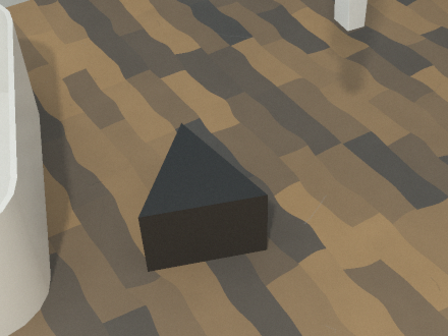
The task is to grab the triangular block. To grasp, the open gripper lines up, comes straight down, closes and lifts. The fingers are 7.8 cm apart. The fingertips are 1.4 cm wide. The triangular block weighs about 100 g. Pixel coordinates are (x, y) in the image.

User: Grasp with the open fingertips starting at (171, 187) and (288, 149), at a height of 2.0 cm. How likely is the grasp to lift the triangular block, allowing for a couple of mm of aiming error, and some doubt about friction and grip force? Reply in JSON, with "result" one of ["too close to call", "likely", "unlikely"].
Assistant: {"result": "unlikely"}
